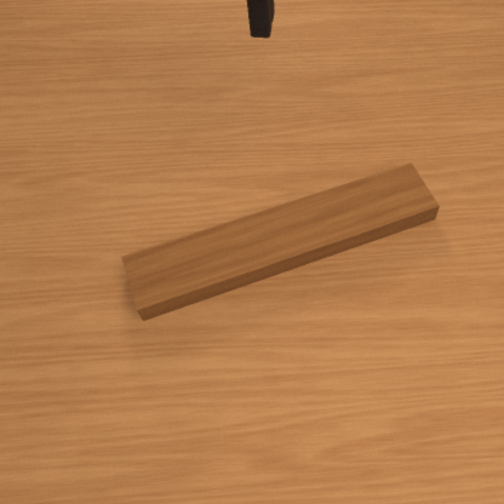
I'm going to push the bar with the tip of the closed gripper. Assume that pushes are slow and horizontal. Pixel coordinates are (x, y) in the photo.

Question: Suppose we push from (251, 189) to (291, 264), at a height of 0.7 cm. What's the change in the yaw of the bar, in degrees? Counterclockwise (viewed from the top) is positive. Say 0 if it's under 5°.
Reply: 25
